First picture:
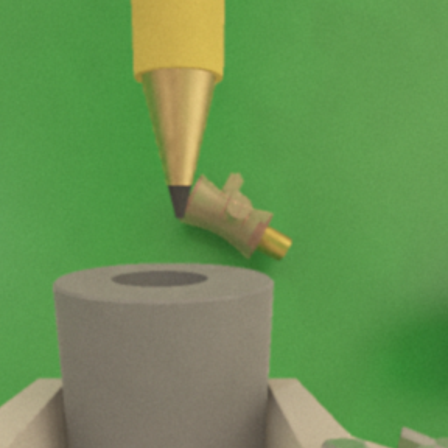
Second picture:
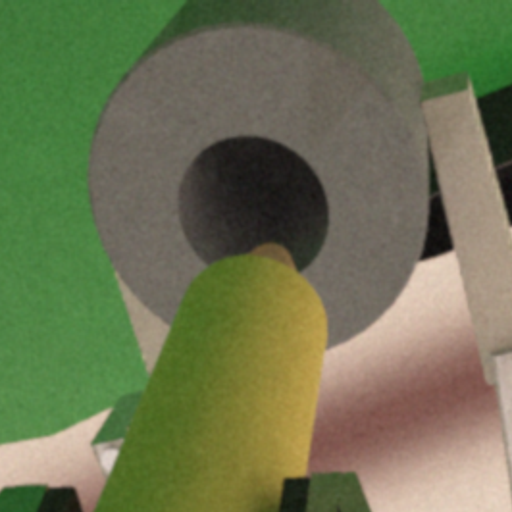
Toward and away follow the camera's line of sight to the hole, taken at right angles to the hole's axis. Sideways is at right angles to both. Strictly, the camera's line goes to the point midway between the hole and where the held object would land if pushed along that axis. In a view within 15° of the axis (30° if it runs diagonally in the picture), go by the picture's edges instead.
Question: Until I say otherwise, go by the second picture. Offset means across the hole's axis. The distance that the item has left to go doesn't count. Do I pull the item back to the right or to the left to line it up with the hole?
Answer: left
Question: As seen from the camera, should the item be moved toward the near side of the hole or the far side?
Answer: far
